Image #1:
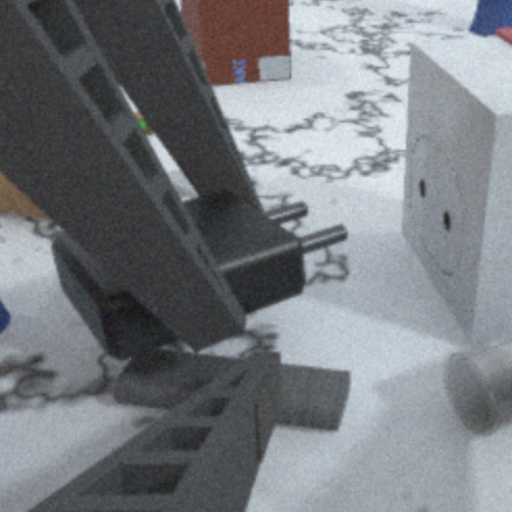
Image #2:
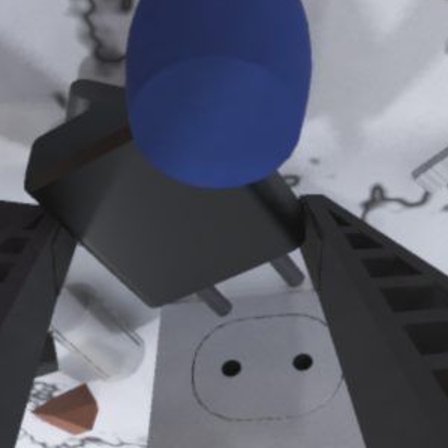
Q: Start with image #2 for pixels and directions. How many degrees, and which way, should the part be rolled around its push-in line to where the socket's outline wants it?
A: 6° clockwise.
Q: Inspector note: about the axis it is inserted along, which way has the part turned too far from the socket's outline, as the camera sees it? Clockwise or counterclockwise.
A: counterclockwise
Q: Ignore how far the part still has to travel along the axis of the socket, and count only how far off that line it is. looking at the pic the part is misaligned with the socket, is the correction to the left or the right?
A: to the left
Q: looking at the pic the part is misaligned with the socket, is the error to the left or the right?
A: to the right
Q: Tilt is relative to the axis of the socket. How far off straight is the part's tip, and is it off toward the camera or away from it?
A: 4°, toward the camera
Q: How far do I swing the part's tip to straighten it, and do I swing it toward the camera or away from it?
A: 4°, away from the camera
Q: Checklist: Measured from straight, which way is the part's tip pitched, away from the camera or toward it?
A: The tip is pitched 4° toward the camera.
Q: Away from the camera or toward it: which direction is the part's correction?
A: Toward the camera.
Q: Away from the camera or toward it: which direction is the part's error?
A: Away from the camera.
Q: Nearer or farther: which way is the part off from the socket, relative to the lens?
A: Farther
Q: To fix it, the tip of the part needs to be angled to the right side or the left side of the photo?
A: It needs to be angled to the left side.
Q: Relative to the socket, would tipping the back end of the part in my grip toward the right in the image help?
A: Yes
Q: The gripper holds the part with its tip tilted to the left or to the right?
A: The tip is tilted to the right.
